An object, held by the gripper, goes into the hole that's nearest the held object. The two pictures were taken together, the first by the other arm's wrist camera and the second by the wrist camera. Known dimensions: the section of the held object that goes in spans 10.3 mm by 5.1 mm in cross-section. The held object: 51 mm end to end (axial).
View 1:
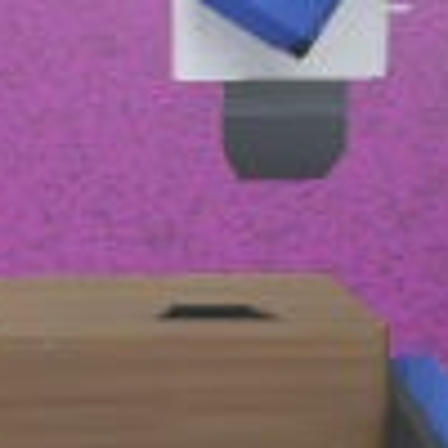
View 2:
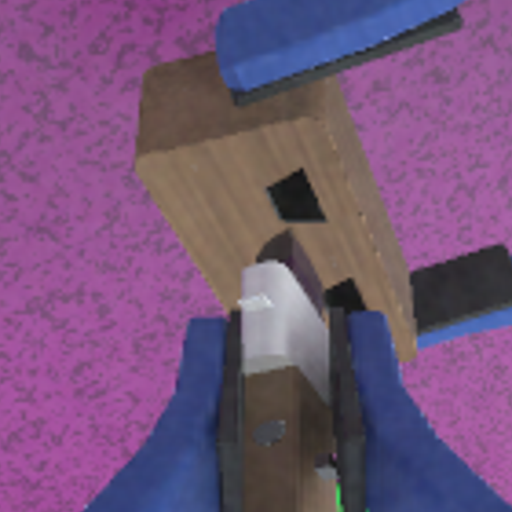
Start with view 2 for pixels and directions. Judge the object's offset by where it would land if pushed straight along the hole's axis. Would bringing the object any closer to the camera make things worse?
Yes
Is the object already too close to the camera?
Yes
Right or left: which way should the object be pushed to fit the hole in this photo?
It should be pushed to the right.
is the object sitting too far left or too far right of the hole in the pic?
too far left
